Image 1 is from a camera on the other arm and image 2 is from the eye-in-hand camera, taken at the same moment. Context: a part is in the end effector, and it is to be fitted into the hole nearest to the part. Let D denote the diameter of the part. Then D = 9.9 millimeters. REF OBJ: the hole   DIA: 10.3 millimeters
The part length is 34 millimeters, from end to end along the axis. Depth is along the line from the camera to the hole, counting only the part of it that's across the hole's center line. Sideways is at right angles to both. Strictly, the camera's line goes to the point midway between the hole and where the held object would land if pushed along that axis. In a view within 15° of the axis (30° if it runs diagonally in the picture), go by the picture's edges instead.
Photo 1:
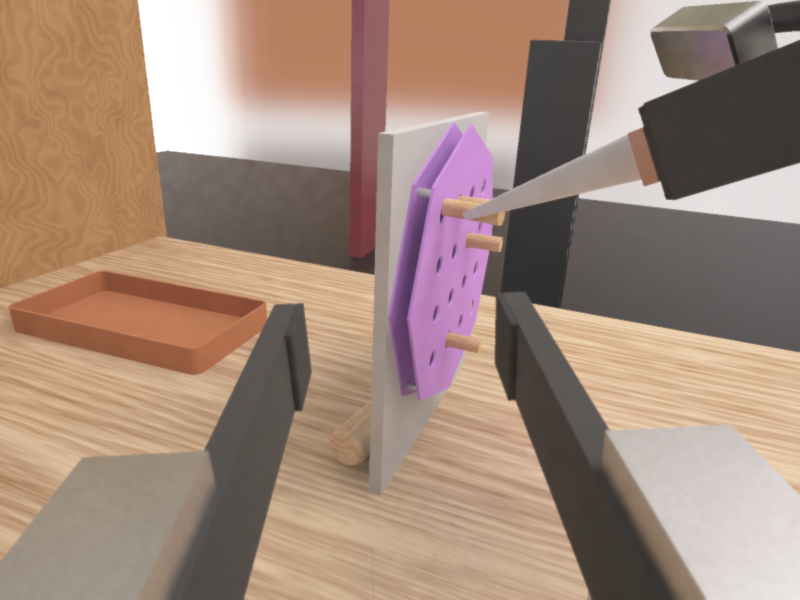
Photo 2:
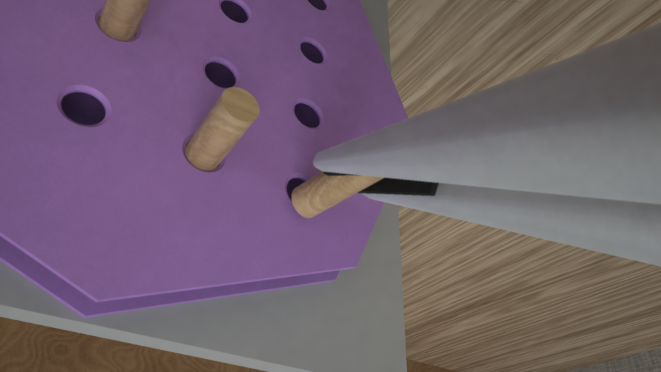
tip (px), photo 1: [445, 207]
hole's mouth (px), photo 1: [443, 214]
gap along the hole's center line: 1.0 mm
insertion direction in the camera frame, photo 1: [-0.93, -0.18, 0.33]
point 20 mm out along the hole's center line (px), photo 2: [341, 156]
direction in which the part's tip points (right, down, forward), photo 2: [-0.68, 0.40, 0.61]
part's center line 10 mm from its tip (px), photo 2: [327, 188]
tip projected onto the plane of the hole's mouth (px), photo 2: [302, 203]

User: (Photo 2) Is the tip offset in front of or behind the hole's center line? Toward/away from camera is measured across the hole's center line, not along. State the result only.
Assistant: in front
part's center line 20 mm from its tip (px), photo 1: [477, 212]

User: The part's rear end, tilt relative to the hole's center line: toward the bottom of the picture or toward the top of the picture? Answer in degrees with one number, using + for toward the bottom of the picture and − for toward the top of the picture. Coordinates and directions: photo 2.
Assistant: +8

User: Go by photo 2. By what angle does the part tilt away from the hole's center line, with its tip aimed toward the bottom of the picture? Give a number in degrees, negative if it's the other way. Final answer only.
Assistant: -8

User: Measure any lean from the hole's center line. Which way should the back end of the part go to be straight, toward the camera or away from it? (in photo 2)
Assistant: Toward the camera, by 5°.

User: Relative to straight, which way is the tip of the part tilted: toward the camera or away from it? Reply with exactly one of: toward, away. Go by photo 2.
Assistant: toward
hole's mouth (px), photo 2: [303, 190]
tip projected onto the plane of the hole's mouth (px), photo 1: [443, 206]
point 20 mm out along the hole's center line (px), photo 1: [477, 219]

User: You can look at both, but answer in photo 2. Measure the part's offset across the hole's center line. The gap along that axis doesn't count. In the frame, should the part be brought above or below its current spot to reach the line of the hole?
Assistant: Above

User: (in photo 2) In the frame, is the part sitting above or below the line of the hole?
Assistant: Below
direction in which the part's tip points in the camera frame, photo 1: [-0.85, -0.23, 0.47]
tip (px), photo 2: [304, 202]

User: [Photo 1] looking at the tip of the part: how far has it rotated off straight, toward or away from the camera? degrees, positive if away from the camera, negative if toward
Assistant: +9°

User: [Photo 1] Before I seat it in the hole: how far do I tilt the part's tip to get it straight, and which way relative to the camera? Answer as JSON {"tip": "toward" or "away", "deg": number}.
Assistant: {"tip": "toward", "deg": 9}

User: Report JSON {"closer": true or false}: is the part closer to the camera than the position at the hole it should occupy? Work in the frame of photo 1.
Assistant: {"closer": true}

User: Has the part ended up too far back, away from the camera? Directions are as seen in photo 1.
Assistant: No
